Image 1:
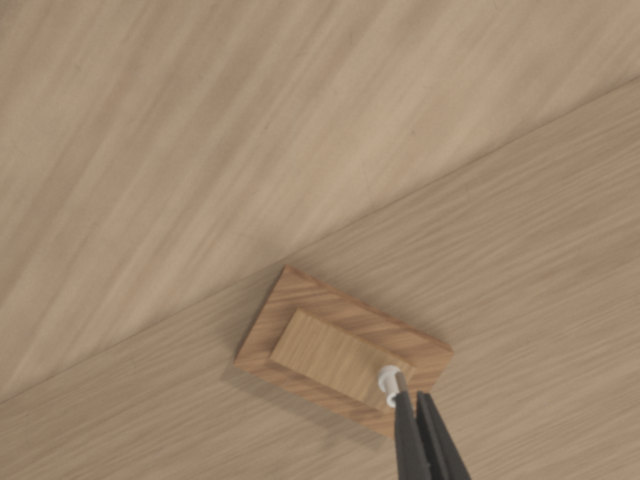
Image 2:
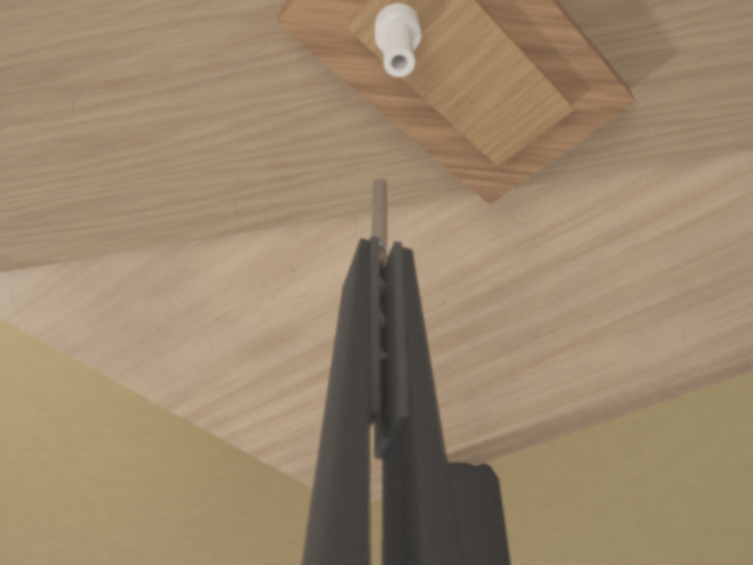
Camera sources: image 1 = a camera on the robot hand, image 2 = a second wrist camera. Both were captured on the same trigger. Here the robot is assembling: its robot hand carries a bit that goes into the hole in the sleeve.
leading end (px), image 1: [399, 374]
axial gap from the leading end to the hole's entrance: 0.0165 m
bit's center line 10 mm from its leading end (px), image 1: [403, 389]
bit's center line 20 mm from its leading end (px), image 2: [379, 242]
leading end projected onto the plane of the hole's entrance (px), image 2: [379, 141]
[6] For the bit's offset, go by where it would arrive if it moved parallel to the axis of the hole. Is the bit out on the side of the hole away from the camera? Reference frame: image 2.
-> Yes
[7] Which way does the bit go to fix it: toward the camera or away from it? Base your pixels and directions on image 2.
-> Toward the camera, 20.8 mm.
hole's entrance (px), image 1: [395, 400]
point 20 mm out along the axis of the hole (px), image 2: [401, 111]
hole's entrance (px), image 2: [399, 62]
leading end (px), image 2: [379, 183]
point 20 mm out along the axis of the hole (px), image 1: [402, 430]
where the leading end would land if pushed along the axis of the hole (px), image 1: [393, 353]
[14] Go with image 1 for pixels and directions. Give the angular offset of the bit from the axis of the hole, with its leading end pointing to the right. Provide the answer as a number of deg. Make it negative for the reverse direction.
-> 0
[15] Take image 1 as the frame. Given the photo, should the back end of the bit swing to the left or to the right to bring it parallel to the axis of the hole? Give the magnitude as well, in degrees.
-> 0°
